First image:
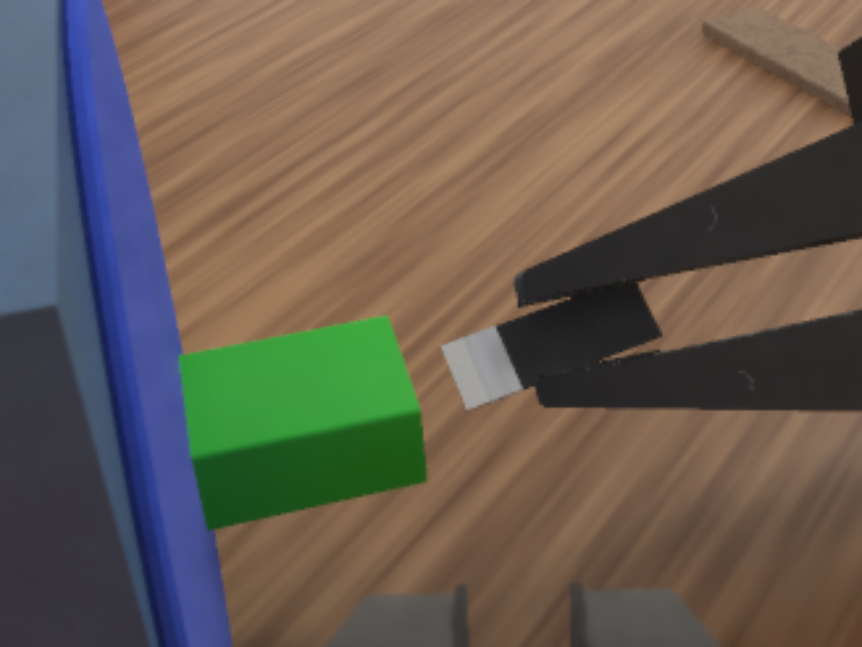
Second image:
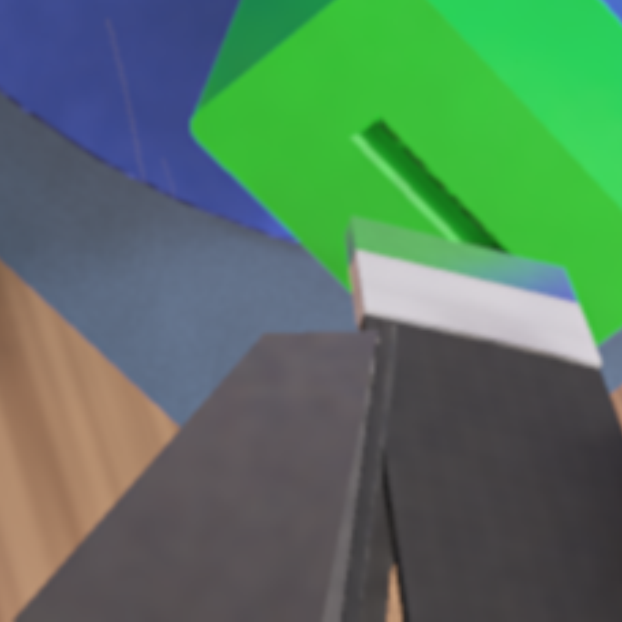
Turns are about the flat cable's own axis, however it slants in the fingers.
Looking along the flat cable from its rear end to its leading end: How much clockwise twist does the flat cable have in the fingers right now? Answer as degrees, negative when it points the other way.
21
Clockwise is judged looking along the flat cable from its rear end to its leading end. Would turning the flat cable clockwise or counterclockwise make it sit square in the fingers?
Counterclockwise
